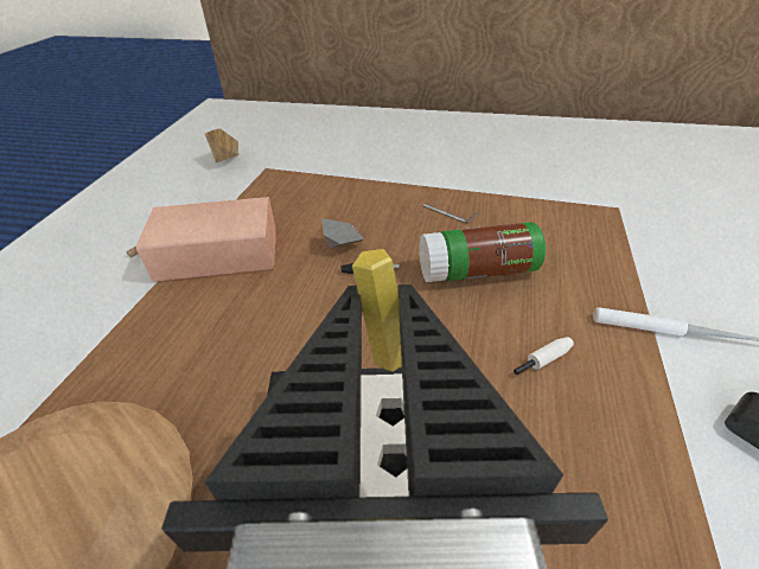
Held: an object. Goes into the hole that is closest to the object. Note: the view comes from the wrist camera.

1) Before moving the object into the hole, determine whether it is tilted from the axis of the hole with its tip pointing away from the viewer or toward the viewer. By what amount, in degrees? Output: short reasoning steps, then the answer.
Tip at (392,360)
30 mm back along its center line: (379,294)
If it were straight, that would be at (392,303)
The difference has a component of 10.7 px away from the viewer
At about 2.11 px/mm, that's 10.7 / 2.11 = 5.1 mm
Its back end leans asin(5.1 / 30) = 10° that way, so its tip points toward the viewer
So: Toward, 10°
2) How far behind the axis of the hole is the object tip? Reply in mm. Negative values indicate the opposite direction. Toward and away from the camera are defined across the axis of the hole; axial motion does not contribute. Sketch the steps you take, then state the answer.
Tip at (392,360), hole at (392,410)
Gap along the axis ≈ 34.1 mm
Pushed straight in, it lands at (392,410)
Its miss has a component of 0.3 px toward the viewer
Scale that way ≈ 2.09 px/mm
Offset = 0.3 / 2.09 = 0.1 mm
So: -0.1
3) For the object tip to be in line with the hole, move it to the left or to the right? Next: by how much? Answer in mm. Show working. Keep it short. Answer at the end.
Tip at (392,360), hole at (392,410)
Gap along the axis ≈ 34.1 mm
Pushed straight in, it lands at (392,410)
Its miss has a component of 0.0 px to the left
Scale that way ≈ 2.36 px/mm
Offset = 0.0 / 2.36 = 0.0 mm
So: 0.0 mm
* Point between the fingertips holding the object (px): (379,290)
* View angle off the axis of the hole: 31°
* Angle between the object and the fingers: 100°
